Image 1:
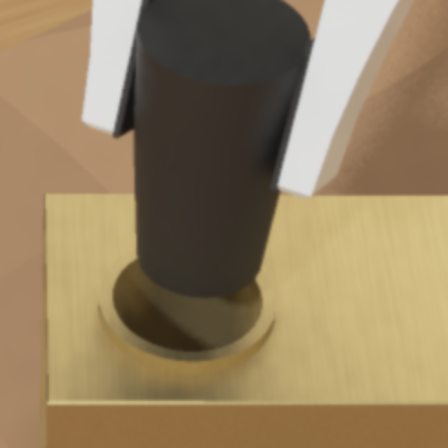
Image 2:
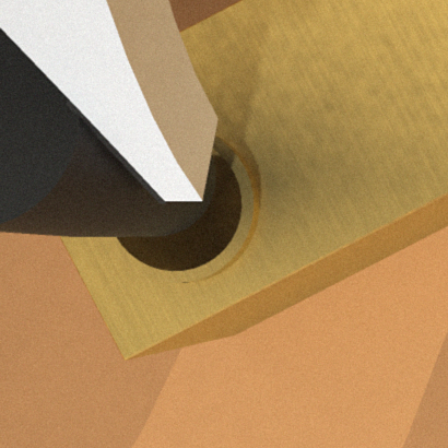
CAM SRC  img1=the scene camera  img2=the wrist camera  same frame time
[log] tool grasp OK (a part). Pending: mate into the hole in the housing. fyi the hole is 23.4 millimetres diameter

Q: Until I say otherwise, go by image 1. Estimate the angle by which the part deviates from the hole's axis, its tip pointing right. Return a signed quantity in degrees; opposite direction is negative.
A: -0.8
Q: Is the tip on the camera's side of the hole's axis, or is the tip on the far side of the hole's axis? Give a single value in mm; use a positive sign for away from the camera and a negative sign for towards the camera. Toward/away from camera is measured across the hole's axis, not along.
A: 3.6
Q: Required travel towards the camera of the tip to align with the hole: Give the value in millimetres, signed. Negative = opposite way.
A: 3.6
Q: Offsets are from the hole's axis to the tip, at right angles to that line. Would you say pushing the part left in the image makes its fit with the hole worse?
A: No
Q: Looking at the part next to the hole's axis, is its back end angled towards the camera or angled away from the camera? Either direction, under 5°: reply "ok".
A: ok
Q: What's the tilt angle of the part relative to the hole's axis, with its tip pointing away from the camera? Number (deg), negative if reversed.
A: -1.7
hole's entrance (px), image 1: (187, 297)
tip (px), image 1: (199, 255)
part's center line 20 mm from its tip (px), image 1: (210, 153)
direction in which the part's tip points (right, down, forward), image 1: [-0.05, 0.70, 0.71]
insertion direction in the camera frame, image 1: [-0.04, 0.69, 0.73]
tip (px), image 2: (156, 177)
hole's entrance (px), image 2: (174, 203)
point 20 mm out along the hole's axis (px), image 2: (109, 191)
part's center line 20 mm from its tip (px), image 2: (84, 154)
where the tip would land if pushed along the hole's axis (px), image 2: (173, 181)
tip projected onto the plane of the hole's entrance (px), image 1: (196, 282)
